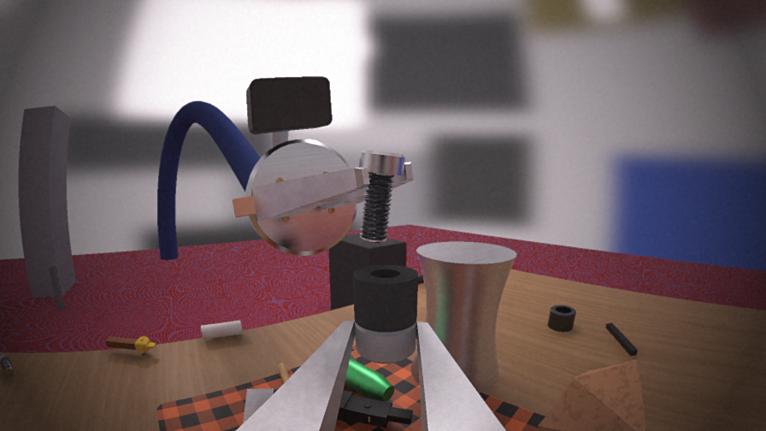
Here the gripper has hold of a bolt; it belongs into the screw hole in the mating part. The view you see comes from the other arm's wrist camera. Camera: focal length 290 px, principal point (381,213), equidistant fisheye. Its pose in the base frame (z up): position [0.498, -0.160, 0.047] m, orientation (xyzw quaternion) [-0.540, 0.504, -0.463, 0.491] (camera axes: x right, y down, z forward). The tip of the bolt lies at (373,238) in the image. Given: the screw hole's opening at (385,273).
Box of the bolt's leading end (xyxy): [359, 235, 386, 242]
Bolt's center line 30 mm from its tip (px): (383,154)
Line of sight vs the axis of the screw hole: 73.0°
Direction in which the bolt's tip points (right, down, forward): [-0.12, 0.98, 0.18]
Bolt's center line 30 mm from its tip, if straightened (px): (372,154)
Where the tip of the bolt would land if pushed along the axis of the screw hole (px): (373,271)
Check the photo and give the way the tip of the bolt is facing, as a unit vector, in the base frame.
[0.09, 0.12, -0.99]
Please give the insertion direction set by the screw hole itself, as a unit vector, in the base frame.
[0.00, -0.01, -1.00]
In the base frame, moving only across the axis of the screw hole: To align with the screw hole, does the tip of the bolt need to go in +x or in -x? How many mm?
-x, 2.3 mm
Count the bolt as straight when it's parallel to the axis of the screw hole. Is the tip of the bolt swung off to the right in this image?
No.
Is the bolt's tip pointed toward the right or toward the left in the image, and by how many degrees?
Toward the left, 7.1°
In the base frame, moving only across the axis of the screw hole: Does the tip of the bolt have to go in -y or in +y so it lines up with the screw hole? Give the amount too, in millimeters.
-y, 4.6 mm
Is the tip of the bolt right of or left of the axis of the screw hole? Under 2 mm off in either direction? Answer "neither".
Left
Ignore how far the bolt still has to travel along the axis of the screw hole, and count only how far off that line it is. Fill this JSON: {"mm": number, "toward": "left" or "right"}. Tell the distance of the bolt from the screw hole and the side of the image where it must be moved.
{"mm": 4.4, "toward": "right"}
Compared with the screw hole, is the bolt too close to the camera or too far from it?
Too far
